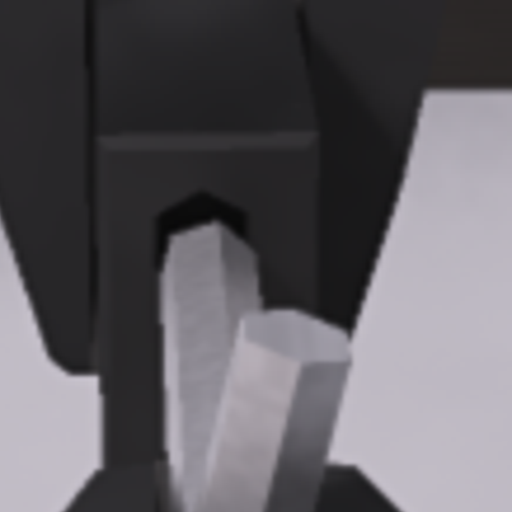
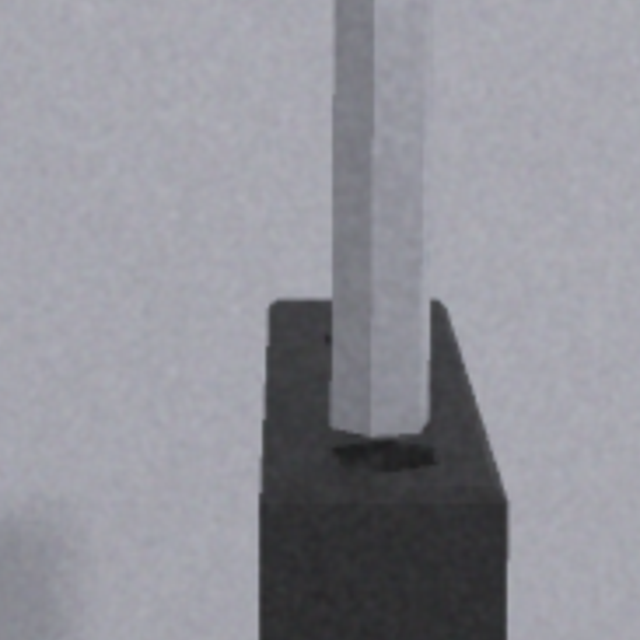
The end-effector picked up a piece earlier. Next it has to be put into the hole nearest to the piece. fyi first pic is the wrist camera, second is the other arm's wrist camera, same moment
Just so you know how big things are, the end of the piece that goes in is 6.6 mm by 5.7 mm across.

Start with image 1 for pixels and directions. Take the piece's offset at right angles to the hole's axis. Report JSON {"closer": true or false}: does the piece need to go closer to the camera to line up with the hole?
{"closer": true}
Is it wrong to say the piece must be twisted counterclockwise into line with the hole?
No
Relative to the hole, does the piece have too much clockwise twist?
Yes.
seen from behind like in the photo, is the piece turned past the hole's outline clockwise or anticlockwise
clockwise
